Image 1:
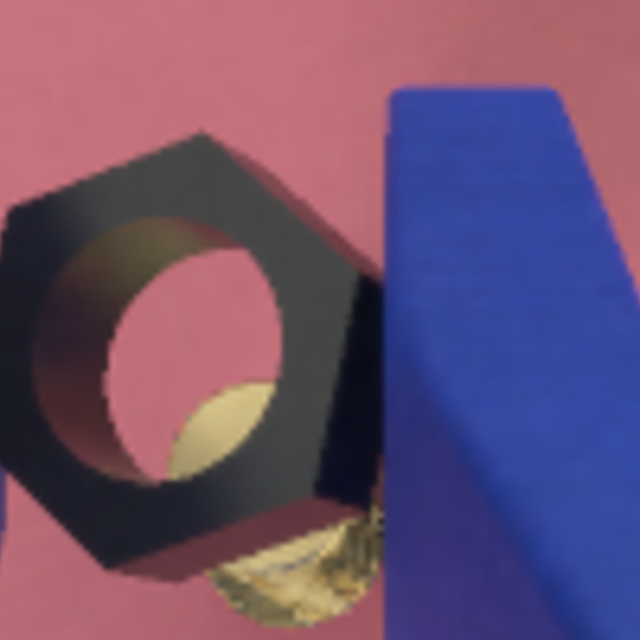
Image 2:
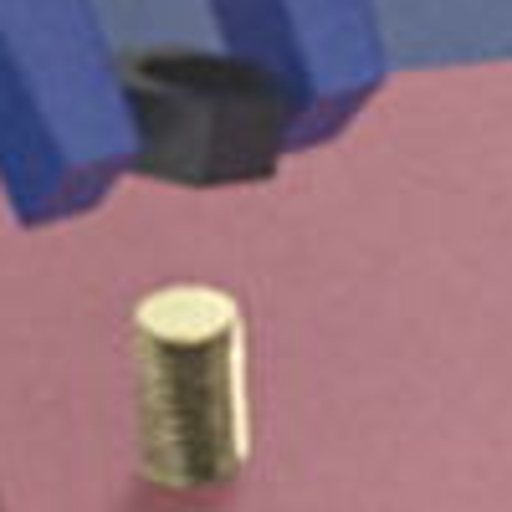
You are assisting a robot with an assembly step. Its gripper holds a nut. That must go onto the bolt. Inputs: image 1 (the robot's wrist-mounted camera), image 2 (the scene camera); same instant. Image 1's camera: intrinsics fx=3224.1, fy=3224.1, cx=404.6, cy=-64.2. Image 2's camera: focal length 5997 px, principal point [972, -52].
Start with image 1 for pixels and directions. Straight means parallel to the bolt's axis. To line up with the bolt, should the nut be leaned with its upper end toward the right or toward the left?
Its upper end should be leaned toward the right.

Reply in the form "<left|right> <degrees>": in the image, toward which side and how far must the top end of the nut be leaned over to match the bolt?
right 13

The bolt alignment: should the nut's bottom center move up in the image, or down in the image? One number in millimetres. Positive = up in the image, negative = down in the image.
-0.8

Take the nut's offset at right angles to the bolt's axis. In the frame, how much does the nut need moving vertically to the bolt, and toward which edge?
0.8 mm, toward the bottom edge

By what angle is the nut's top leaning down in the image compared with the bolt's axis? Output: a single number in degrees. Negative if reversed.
6
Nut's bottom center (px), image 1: [223, 374]
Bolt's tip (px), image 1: [262, 474]
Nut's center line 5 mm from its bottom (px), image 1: [174, 355]
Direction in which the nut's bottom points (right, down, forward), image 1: [0.28, 0.25, 0.93]
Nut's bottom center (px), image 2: [183, 160]
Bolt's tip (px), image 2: [186, 312]
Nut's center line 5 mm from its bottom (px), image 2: [192, 96]
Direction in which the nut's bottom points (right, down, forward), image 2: [-0.17, 0.95, 0.25]
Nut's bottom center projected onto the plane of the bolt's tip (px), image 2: [190, 317]
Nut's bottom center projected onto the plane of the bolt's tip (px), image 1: [262, 455]
